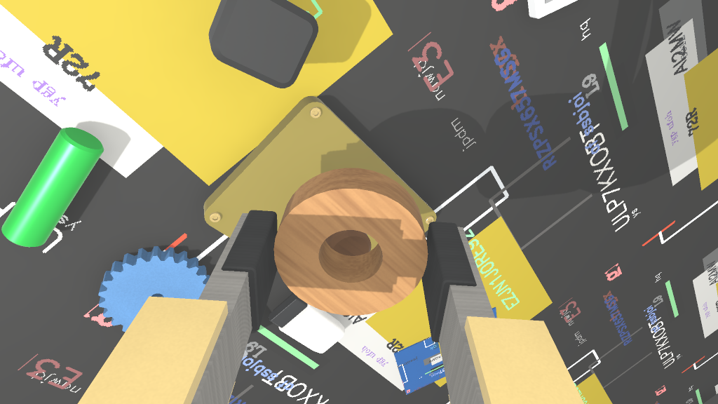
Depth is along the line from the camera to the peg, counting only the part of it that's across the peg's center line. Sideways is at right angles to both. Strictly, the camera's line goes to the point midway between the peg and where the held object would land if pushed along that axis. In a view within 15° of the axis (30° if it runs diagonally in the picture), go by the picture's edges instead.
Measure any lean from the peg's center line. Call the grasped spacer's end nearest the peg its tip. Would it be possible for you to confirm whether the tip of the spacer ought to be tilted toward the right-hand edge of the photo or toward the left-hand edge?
It ought to be tilted toward the left-hand edge.

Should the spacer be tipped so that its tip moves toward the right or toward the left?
Its tip should move toward the left.

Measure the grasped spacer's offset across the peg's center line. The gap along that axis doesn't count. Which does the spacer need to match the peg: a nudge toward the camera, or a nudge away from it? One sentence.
It needs a nudge away from the camera.

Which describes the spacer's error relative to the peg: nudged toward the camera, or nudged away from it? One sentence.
It's nudged toward the camera.

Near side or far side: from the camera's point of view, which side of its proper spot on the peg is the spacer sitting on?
Near side

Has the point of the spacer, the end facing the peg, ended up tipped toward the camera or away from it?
Away from it

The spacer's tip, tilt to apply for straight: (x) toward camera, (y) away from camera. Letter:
x

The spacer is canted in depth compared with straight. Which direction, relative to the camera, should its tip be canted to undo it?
Toward the camera
